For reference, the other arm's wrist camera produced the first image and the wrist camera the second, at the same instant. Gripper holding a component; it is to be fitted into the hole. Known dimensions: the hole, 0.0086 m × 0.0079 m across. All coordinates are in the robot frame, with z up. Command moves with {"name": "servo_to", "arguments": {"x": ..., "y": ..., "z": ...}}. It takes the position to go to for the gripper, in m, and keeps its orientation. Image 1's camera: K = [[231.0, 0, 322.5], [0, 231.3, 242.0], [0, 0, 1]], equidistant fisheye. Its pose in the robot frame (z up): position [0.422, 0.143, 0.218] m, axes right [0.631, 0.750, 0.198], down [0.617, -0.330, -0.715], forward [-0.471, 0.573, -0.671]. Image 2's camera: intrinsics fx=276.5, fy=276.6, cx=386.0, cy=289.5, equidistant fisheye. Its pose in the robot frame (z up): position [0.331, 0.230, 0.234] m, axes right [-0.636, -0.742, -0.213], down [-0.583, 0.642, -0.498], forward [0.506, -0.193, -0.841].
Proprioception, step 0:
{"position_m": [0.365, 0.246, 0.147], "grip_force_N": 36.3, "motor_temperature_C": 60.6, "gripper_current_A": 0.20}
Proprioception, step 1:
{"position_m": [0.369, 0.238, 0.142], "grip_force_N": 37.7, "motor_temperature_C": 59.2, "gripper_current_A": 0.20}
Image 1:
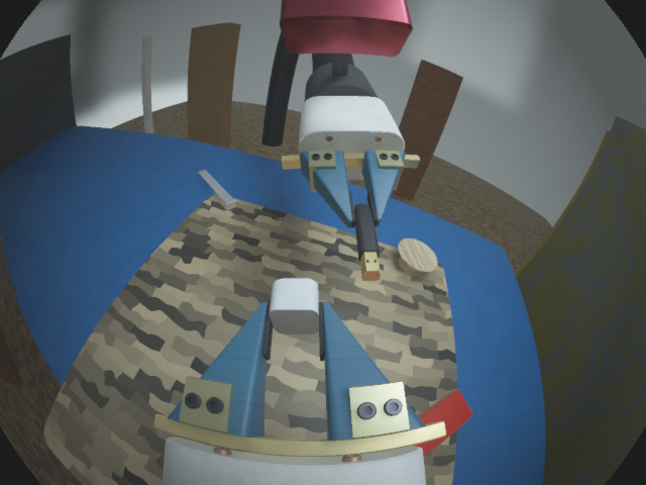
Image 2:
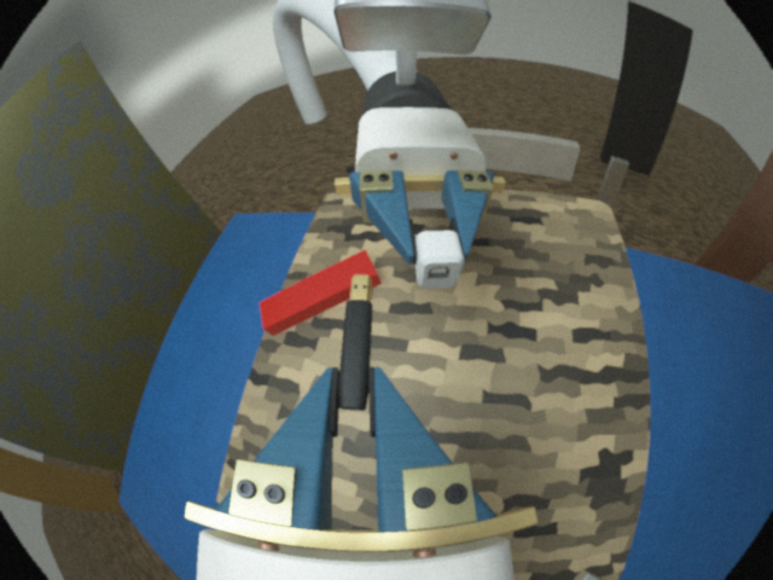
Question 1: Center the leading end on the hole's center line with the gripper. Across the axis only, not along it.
{"name": "servo_to", "arguments": {"x": 0.349, "y": 0.213, "z": 0.133}}

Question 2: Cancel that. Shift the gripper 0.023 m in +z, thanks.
{"name": "servo_to", "arguments": {"x": 0.369, "y": 0.238, "z": 0.165}}
